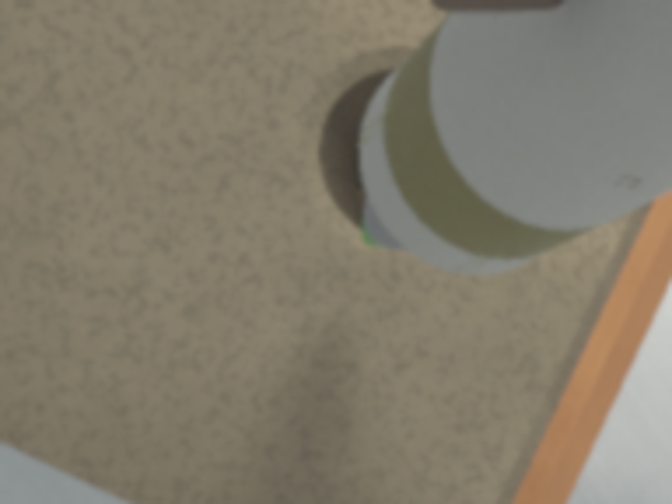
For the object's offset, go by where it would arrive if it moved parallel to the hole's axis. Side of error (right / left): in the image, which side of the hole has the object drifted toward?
Left
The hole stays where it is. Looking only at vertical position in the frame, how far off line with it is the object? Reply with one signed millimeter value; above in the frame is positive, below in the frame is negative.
-11.1 mm
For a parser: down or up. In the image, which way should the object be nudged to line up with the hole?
up
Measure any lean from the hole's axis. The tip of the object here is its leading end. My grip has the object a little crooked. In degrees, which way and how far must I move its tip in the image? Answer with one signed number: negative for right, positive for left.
-18°
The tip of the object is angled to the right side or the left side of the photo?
It is angled to the left side.
